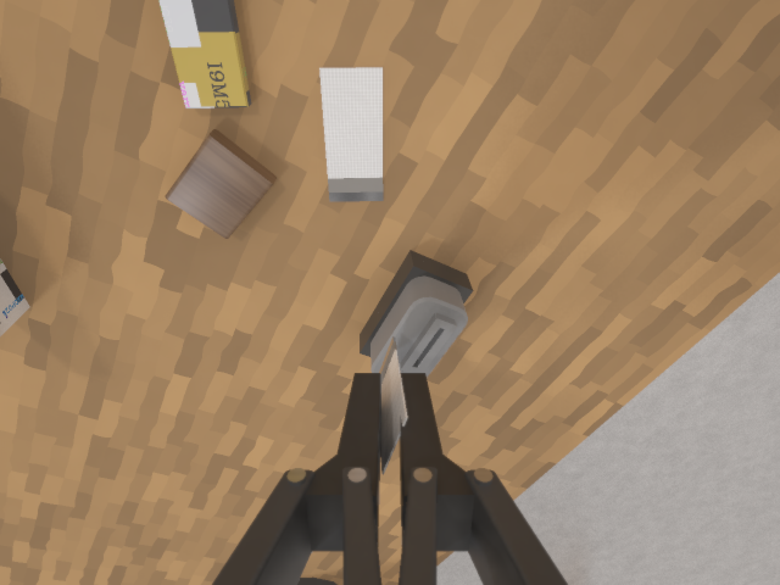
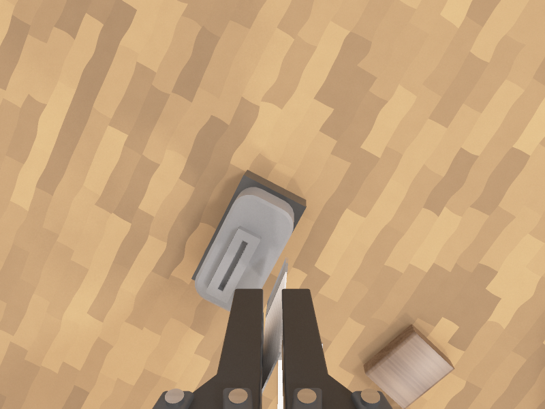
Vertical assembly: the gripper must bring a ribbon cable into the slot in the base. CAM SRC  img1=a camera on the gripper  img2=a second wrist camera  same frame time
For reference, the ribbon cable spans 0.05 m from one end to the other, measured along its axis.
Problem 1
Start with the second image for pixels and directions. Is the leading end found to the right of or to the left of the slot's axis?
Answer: Right
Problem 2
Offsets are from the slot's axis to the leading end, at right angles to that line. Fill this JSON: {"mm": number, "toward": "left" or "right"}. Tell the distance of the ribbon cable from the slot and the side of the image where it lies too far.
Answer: {"mm": 18.7, "toward": "right"}
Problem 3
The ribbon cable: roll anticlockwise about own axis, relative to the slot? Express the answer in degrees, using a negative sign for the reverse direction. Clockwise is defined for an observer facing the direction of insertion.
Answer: 8
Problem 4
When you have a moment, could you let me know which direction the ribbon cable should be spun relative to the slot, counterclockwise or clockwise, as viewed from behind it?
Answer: Clockwise
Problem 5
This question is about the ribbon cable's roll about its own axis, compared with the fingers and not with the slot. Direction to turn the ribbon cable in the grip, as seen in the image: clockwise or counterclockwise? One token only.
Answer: counterclockwise
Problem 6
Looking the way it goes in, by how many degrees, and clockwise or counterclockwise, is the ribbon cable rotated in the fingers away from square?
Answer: It's rotated 19° clockwise away from square.
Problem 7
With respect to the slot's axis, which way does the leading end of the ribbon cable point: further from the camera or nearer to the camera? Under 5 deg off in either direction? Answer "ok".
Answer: Nearer
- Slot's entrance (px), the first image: [428, 348]
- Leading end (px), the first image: [385, 360]
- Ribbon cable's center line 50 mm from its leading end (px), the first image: [394, 446]
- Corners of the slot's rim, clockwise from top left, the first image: [440, 328], [444, 330], [417, 368], [412, 366]
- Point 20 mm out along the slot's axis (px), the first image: [435, 383]
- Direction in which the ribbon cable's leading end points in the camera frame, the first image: [-0.07, -0.38, 0.92]
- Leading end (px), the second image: [277, 280]
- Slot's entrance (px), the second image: [232, 266]
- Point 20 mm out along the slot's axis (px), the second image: [224, 286]
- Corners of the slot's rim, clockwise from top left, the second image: [242, 241], [247, 243], [222, 291], [217, 289]
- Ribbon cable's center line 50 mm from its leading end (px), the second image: [267, 378]
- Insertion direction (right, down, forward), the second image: [0.06, -0.23, 0.97]
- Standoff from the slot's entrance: 8.1 mm
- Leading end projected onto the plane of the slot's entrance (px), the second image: [278, 272]
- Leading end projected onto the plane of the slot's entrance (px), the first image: [383, 346]
